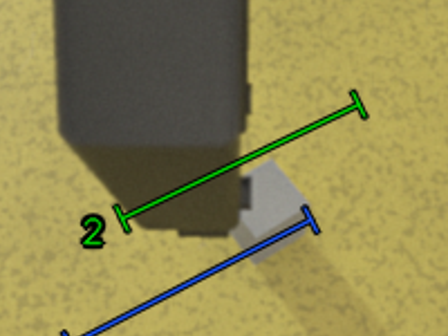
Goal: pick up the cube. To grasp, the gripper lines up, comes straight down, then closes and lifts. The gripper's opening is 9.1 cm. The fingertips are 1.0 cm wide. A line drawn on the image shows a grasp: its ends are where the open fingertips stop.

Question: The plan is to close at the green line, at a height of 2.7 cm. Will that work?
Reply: No
